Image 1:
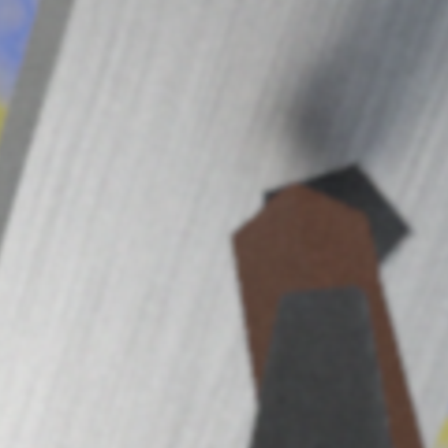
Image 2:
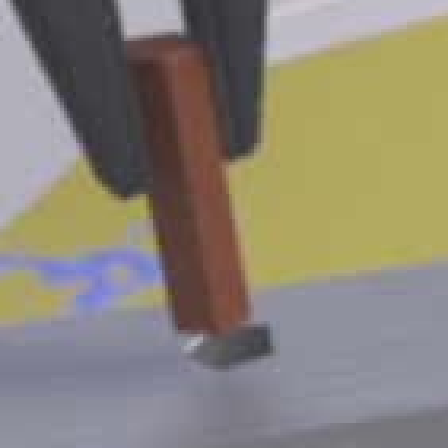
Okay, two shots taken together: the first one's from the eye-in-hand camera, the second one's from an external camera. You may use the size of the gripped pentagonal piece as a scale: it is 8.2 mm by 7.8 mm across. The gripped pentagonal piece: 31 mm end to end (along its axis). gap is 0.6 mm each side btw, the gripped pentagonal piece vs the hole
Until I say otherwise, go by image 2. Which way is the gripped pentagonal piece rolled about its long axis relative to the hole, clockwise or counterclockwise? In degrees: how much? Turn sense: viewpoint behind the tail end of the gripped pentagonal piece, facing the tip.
24.2 deg counterclockwise
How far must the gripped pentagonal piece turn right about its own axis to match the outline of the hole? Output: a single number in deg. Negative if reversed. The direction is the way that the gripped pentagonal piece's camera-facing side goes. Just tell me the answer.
-24.2
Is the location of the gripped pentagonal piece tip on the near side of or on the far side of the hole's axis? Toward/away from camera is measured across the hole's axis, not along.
Near side
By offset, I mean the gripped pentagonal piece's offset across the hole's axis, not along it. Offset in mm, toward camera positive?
3 mm
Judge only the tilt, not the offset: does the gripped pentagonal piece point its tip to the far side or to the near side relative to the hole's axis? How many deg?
3.1 deg to the near side
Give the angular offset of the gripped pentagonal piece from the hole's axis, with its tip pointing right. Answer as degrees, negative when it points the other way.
+0.1
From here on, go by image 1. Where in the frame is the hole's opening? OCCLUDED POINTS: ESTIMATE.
(331, 233)
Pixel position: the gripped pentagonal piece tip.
(299, 242)
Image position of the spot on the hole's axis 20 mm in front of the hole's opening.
(354, 414)
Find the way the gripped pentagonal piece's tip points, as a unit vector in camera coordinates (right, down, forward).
[-0.11, -0.56, 0.82]
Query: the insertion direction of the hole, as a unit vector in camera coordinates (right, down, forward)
[-0.06, -0.55, 0.83]
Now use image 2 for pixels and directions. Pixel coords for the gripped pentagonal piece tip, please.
(211, 320)
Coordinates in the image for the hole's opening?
(232, 345)
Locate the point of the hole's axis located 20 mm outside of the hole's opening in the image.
(201, 182)
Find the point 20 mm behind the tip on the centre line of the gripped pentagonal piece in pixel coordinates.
(177, 148)
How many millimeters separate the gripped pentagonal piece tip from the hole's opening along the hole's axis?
5 mm
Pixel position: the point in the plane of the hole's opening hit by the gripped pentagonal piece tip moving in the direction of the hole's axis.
(219, 360)
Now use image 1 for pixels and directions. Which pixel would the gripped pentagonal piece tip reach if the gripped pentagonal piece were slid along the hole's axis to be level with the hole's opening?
(295, 200)
